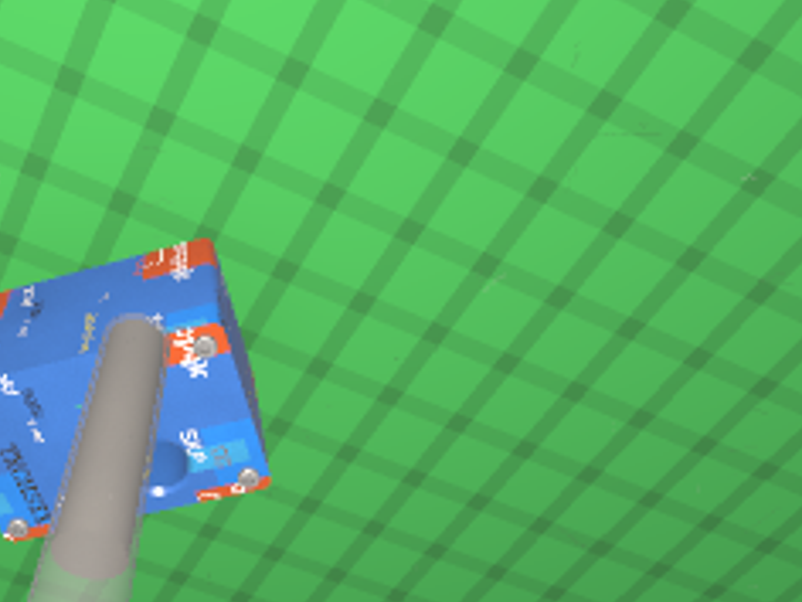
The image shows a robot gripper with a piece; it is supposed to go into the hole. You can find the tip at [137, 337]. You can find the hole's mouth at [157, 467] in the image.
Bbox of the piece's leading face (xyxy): [108, 313, 167, 360]
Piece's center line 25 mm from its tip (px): [119, 418]
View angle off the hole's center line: 43°
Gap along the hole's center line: 9.4 mm
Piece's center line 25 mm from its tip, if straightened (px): [132, 409]
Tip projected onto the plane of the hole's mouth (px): [139, 315]

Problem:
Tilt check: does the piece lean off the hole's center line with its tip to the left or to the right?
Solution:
Right

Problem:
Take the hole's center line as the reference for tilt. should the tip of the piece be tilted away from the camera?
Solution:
yes

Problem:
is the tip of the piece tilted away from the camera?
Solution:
no

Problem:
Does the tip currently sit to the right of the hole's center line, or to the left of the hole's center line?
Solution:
Left

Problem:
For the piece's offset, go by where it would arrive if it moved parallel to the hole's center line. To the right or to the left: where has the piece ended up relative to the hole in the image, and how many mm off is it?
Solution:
To the left, 5.9 mm

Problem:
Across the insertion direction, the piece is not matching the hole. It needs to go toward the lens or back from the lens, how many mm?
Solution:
Back from the lens, 46.6 mm.

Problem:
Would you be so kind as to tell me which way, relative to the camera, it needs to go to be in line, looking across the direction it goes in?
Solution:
Away from the camera
